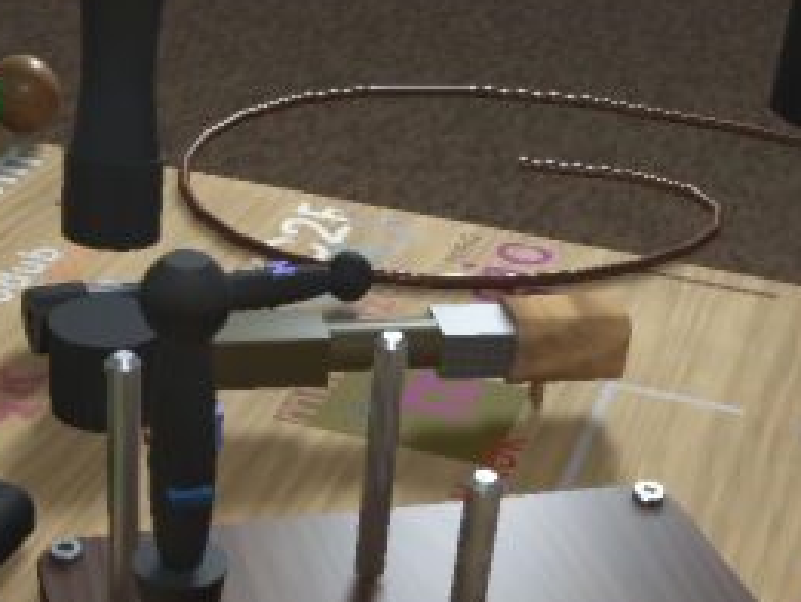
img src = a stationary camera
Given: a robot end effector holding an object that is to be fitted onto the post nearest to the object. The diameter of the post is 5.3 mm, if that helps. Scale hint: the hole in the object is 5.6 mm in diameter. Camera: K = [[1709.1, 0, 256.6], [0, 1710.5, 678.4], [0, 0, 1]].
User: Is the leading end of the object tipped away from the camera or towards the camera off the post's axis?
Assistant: Towards
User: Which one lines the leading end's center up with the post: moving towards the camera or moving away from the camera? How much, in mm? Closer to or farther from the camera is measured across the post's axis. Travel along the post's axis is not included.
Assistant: Towards, 1 mm
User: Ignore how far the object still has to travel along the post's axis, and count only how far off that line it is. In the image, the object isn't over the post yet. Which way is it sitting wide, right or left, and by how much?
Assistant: Left, 2 mm
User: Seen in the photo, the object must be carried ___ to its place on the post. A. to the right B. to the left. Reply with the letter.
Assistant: A
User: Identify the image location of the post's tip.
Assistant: (123, 355)
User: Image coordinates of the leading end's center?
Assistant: (110, 236)
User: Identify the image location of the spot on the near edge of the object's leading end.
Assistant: (110, 251)
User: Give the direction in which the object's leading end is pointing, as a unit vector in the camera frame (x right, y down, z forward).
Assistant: [-0.09, 0.85, 0.51]
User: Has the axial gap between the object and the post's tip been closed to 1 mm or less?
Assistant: No
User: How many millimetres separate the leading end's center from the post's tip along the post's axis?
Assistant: 19 mm
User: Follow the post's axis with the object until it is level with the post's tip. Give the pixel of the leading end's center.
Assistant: (111, 351)
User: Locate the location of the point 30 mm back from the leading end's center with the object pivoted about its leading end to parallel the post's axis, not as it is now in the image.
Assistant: (108, 31)
